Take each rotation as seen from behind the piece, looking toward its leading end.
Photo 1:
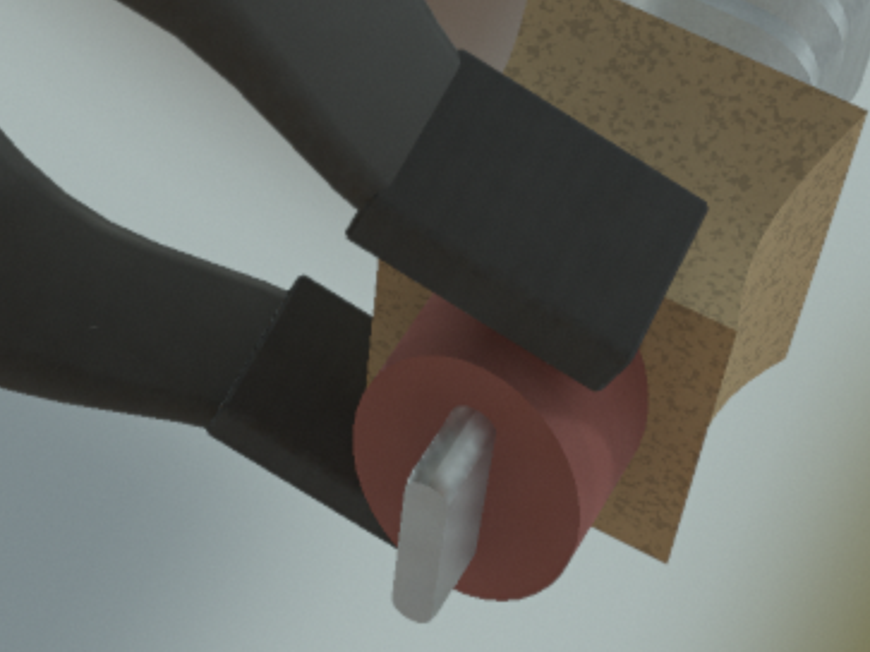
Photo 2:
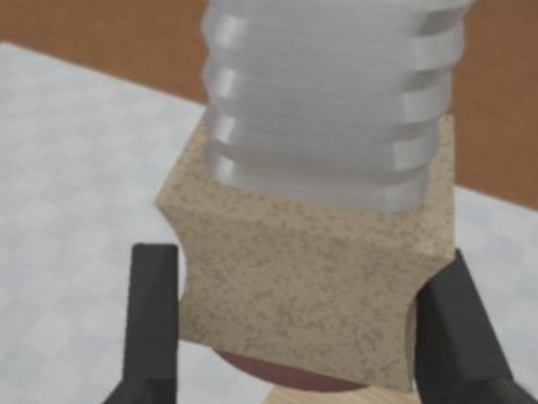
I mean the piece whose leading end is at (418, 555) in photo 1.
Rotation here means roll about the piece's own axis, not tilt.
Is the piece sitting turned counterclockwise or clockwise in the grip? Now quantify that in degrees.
18 degrees clockwise
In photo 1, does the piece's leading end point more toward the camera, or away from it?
Toward
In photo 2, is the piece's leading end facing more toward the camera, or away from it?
Away
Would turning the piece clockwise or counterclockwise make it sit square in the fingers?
Counterclockwise
